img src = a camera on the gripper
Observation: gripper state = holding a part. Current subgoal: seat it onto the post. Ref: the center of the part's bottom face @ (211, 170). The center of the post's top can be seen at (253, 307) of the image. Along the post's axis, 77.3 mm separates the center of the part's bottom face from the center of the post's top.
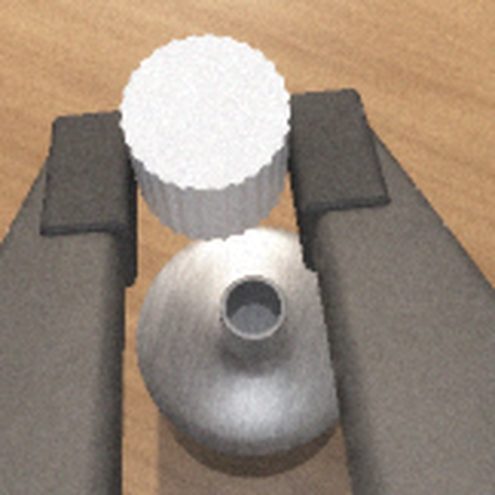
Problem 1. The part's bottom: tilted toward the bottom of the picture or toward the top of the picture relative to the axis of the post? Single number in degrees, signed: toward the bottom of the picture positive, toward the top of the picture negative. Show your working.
Bottom at (211, 170)
10 mm back along its center line: (208, 137)
If it were straight, that would be at (208, 137)
The difference has a component of 0.0 px toward the top of the picture
At about 8.35 px/mm, that's 0.0 / 8.35 = 0.0 mm
Its tail end leans asin(0.0 / 10) = 0° that way
=> 0

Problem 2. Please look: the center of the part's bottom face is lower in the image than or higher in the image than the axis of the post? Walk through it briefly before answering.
Bottom at (211, 170), post at (253, 307)
Gap along the axis ≈ 77.3 mm
Pushed straight on, it lands at (227, 322)
Its miss has a component of 13.9 px toward the bottom of the picture
Scale that way ≈ 5.17 px/mm
Offset = 13.9 / 5.17 = 2.7 mm
=> Lower

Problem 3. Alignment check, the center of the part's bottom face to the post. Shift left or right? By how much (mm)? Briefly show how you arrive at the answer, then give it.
Bottom at (211, 170), post at (253, 307)
Gap along the axis ≈ 77.3 mm
Pushed straight on, it lands at (227, 322)
Its miss has a component of 26.3 px left
Scale that way ≈ 5.33 px/mm
Offset = 26.3 / 5.33 = 4.9 mm
=> Right, 4.9 mm

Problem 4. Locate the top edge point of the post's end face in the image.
(252, 274)

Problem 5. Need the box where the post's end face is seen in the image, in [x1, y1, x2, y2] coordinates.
[219, 274, 287, 340]

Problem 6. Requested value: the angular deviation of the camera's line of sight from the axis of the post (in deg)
14°

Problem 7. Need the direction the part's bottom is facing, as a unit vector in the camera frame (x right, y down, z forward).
[0.13, 0.35, 0.93]
